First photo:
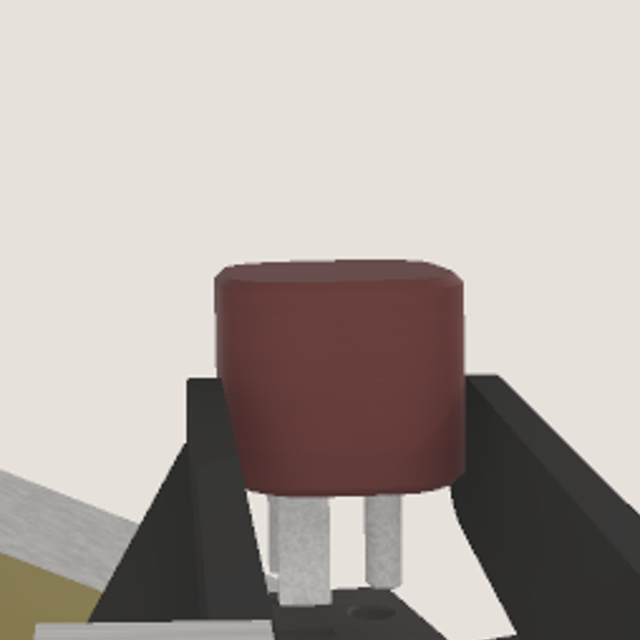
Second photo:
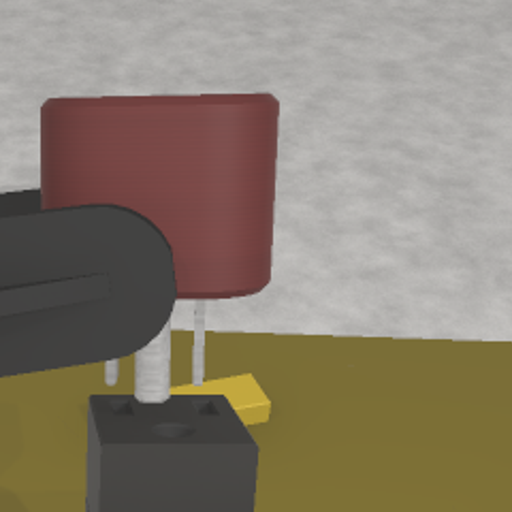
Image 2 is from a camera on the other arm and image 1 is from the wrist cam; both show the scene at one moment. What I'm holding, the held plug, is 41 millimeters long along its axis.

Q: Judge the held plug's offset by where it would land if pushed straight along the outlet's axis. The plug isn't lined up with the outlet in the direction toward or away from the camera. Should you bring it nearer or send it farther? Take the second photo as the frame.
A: Farther

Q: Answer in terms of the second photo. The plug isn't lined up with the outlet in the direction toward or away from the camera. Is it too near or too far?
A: Too near

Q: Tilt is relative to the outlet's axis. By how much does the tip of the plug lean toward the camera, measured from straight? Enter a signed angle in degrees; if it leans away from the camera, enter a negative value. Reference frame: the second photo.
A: 2°

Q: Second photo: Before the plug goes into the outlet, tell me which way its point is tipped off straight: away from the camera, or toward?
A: Toward

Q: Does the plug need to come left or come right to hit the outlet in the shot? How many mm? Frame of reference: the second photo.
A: Right, 2 mm

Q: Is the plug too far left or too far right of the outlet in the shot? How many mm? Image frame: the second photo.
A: Left, 2 mm

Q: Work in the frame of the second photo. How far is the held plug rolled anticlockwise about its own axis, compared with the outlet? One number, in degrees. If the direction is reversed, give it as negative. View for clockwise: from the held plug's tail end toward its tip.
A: -9

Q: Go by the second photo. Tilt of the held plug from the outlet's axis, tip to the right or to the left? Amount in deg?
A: Right, 1 deg
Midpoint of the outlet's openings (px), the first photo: (328, 614)
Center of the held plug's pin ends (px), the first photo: (338, 586)
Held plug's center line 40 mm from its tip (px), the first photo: (333, 277)
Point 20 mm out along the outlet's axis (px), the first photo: (329, 463)
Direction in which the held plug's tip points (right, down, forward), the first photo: [0.03, 1.00, 0.09]
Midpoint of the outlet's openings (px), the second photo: (167, 417)
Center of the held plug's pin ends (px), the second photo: (153, 389)
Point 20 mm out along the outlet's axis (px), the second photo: (174, 283)
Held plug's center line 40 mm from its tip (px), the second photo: (159, 103)
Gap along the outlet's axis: 4 mm
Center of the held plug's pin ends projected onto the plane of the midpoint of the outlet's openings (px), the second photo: (152, 418)
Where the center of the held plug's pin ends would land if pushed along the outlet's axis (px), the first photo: (338, 620)

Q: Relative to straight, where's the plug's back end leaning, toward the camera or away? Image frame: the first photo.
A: It's leaning toward the camera.

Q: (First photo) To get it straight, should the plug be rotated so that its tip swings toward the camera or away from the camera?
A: Toward the camera
